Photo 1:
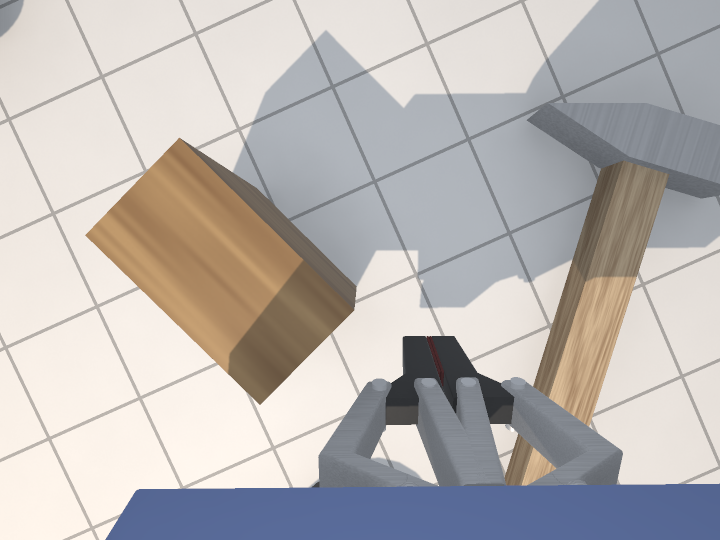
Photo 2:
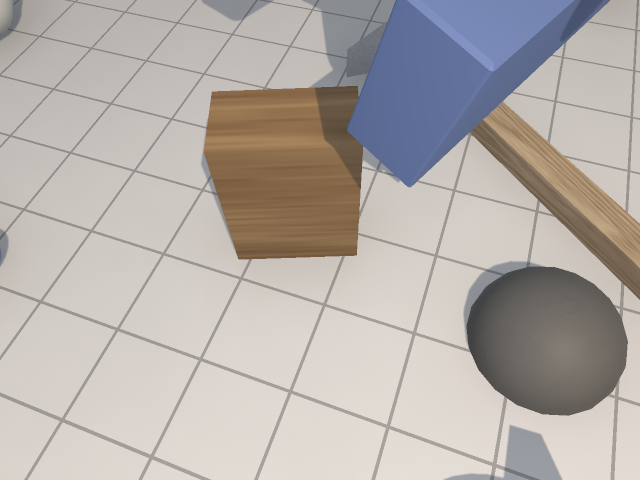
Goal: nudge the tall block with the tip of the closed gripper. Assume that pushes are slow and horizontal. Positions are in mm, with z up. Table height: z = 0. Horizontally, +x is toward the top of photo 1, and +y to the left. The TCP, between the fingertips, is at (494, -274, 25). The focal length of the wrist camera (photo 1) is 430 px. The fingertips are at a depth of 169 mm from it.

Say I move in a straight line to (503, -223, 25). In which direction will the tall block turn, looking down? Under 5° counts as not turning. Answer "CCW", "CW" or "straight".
CW

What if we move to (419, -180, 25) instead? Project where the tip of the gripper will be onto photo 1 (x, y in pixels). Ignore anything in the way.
(191, 534)

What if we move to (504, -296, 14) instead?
(477, 315)
